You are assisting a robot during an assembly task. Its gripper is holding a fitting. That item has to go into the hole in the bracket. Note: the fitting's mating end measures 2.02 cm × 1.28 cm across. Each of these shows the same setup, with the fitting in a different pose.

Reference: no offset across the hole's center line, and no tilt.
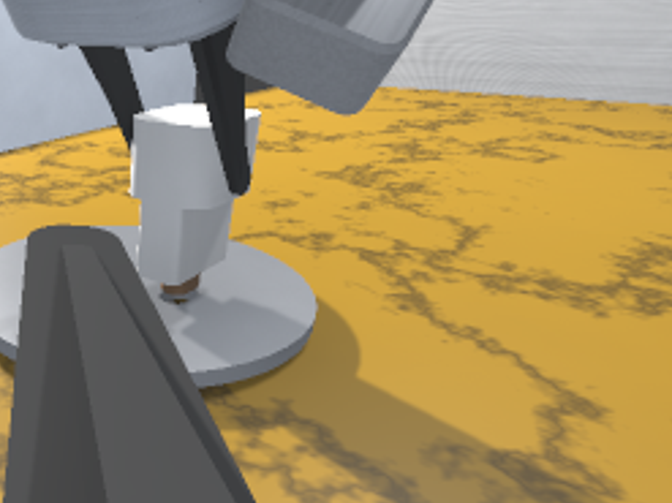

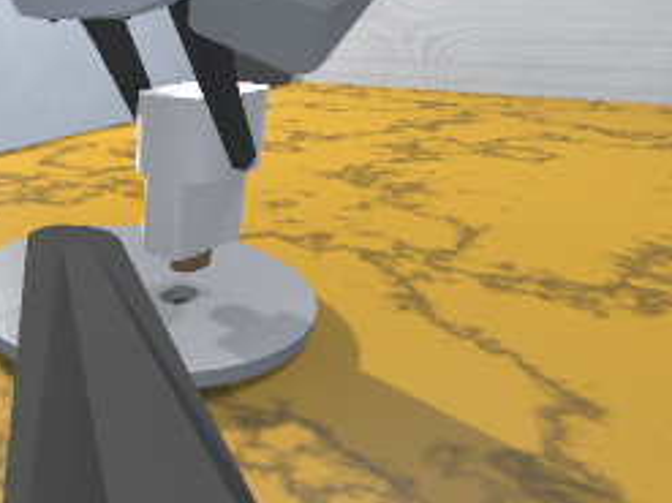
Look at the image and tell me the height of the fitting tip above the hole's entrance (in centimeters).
1.2

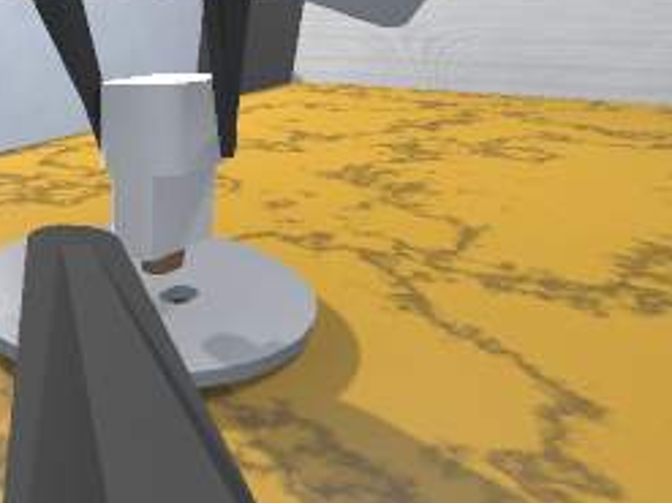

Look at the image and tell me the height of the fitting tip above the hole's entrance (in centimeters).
1.8

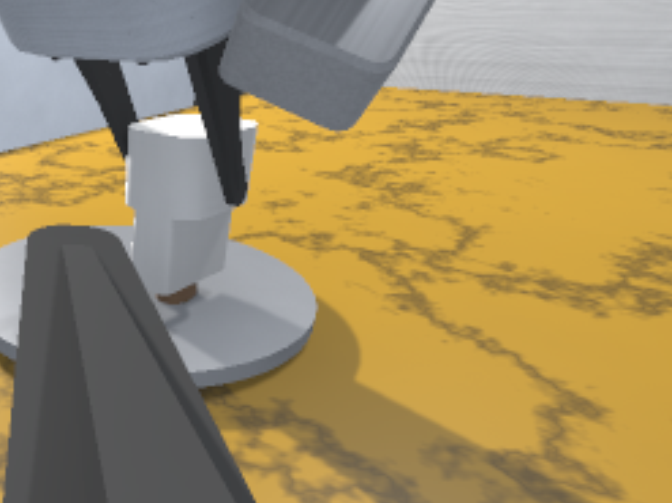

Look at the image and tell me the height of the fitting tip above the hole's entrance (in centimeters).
0.0

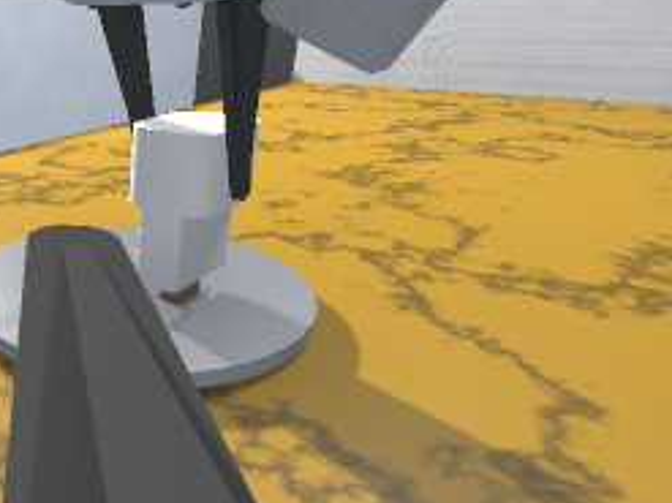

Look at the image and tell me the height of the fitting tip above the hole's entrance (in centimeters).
0.1

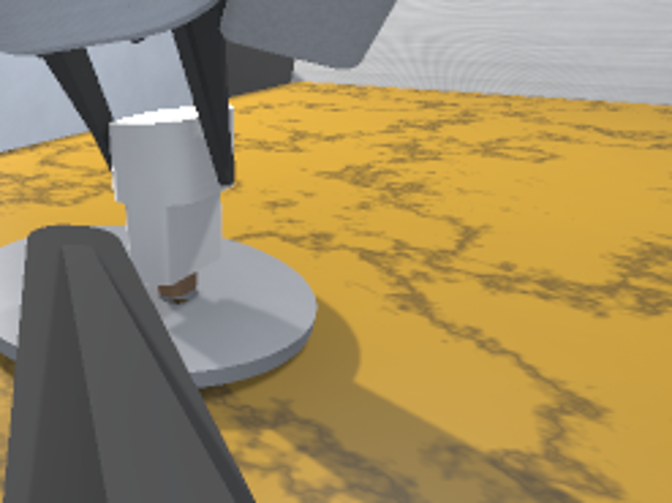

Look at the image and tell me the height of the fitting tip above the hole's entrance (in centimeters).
0.4

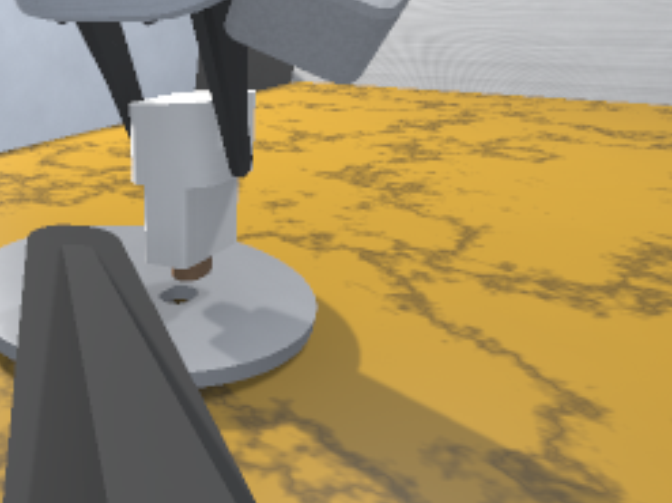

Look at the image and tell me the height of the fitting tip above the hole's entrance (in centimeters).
1.0

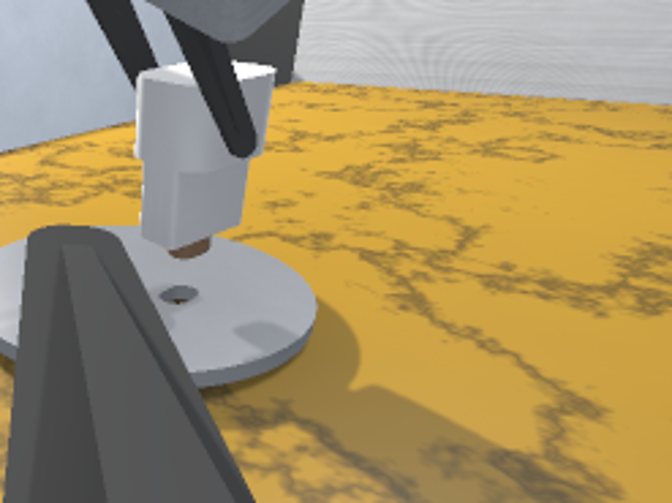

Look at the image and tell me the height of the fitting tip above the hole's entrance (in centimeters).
1.9
